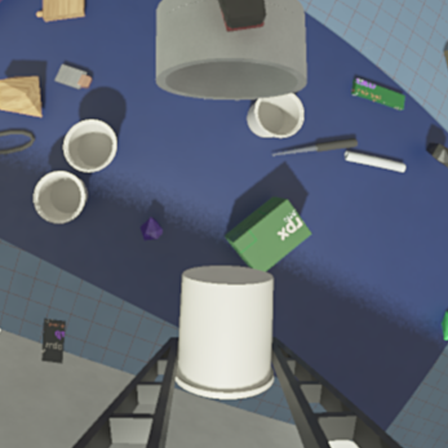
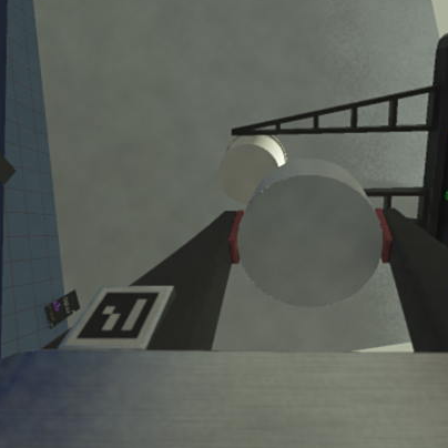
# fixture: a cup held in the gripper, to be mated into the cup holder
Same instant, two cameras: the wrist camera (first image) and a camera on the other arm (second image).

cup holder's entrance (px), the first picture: x=231, y=82
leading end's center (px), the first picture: x=227, y=274
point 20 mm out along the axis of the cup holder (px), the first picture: x=231, y=145
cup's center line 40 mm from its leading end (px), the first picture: x=224, y=370
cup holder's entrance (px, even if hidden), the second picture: x=308, y=217
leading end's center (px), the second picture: x=249, y=175
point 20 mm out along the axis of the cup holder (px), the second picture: x=308, y=200
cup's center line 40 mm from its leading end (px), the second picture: x=255, y=162
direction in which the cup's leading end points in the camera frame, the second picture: [0.01, 0.30, -0.95]
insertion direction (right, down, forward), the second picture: [-0.05, 0.32, -0.95]
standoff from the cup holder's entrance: 64.5 mm
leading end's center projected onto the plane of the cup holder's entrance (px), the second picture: x=221, y=216
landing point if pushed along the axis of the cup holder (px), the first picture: x=228, y=106

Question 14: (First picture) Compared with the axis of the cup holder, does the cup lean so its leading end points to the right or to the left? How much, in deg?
right, 1.4 deg

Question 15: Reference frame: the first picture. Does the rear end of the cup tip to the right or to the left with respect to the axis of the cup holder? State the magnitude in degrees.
left, 1.4 deg

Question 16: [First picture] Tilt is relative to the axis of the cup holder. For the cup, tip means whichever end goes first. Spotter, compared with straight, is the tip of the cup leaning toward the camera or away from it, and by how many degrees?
Toward the camera, 3.0°

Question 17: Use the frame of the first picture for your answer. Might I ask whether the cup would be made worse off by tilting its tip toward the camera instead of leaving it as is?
Yes

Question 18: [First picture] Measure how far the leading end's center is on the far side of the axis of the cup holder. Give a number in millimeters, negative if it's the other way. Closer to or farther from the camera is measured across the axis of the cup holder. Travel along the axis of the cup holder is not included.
+32.6

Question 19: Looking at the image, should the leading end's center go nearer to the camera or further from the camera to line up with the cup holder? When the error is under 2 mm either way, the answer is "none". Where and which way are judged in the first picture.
nearer

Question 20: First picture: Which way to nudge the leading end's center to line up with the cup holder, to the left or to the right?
right

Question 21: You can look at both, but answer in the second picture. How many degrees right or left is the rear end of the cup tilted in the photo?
2.5° left.

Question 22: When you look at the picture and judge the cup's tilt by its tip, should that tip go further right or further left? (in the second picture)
The tip should go further left.
